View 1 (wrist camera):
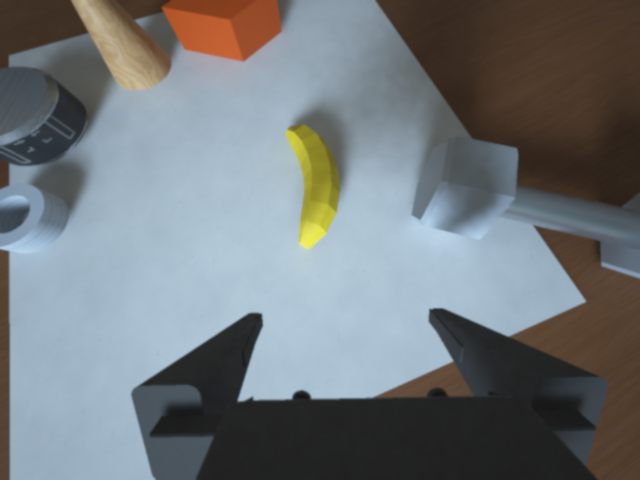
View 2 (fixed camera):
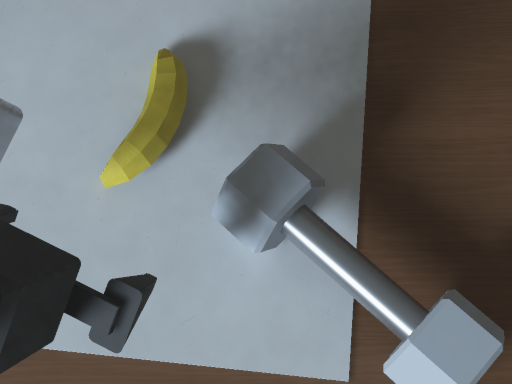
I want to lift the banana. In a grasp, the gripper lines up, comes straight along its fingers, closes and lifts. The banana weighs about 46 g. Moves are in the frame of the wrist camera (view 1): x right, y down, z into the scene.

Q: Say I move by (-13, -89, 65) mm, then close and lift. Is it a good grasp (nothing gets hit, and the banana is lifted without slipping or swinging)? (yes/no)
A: yes
